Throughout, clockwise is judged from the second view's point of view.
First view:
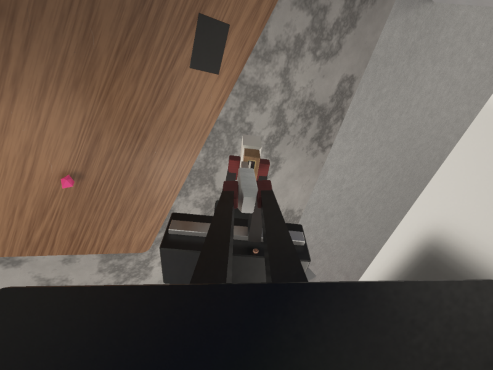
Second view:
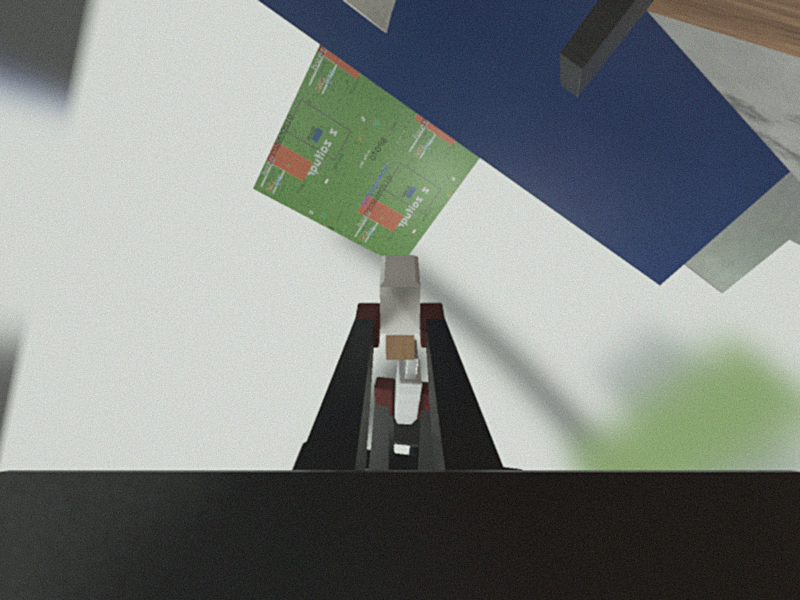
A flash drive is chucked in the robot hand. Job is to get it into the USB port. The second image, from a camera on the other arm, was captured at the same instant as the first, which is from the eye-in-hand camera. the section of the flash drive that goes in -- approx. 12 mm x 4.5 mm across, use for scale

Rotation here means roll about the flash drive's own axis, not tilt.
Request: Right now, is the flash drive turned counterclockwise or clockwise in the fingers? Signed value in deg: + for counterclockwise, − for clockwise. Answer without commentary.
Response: 9
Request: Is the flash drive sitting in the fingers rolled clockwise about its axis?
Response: No
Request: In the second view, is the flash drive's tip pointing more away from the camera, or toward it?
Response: Toward
